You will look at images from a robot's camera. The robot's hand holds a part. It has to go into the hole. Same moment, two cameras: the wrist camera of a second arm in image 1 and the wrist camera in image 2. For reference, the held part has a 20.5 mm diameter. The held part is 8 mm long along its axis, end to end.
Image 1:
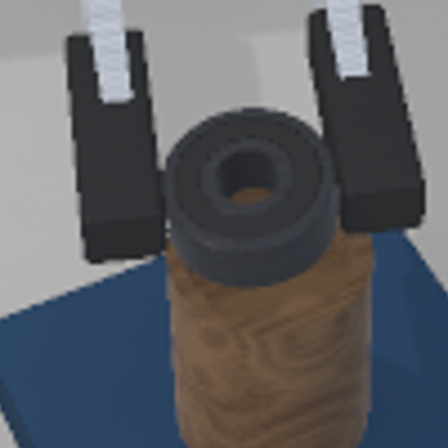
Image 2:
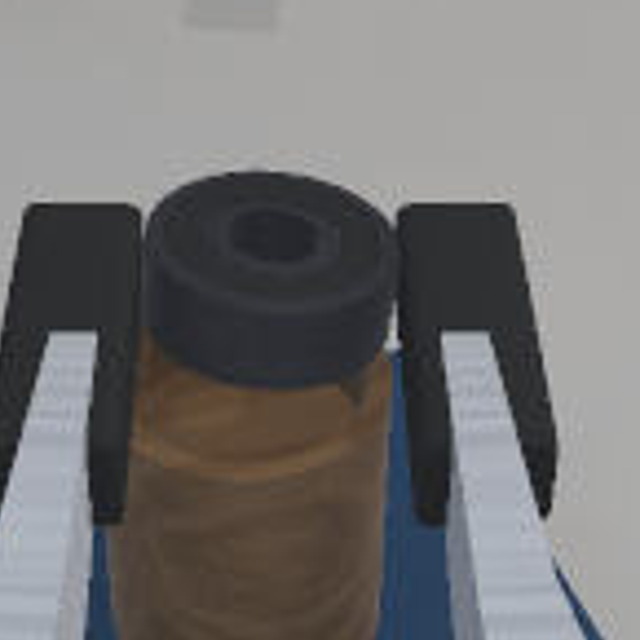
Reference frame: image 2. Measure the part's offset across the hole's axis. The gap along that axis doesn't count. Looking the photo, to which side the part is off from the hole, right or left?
Right
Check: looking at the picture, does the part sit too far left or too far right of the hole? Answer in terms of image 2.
Too far right
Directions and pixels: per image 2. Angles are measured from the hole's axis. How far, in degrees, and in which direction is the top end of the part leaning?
5° to the right
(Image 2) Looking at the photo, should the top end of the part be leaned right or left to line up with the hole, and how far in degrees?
Left, 5°
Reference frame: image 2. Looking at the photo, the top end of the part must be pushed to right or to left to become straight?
left
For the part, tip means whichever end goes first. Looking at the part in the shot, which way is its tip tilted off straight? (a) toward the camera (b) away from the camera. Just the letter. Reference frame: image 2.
a
